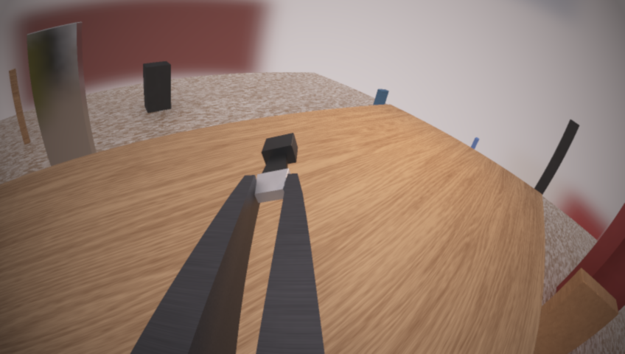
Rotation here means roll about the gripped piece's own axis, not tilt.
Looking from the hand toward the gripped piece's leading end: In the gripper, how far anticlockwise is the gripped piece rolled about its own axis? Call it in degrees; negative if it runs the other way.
10.0
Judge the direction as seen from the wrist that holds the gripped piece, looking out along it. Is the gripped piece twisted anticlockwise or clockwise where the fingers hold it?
anticlockwise
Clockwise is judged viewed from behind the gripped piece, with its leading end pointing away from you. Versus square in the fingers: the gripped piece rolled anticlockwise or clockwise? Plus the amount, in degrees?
anticlockwise, 10.0°
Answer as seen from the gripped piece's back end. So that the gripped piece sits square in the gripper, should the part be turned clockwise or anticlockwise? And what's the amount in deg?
clockwise, 10.0°
